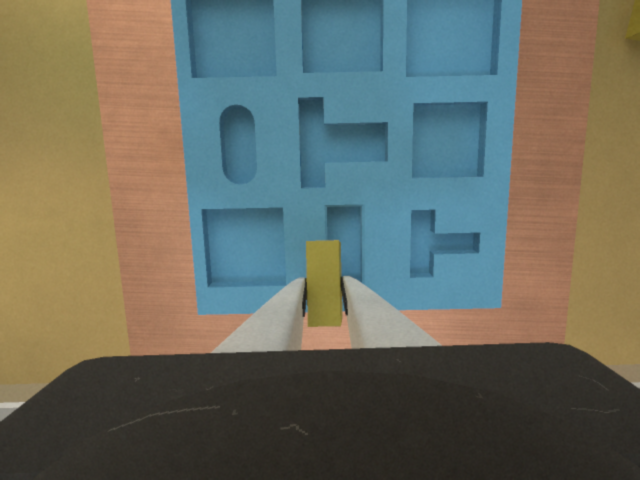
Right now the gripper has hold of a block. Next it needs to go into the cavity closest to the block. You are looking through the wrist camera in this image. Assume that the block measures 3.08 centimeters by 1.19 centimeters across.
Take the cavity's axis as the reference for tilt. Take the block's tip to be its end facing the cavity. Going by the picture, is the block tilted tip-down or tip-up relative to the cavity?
tip-down

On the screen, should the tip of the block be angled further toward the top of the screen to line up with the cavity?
Yes

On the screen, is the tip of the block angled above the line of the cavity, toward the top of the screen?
No

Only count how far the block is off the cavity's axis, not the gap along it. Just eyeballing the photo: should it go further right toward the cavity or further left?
It should go further right.

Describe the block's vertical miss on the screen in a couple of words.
Too far down

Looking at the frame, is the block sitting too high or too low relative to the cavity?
Too low

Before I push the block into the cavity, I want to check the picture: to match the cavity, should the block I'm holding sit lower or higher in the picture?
higher

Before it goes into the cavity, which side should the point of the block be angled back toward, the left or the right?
It should be angled back toward the left.
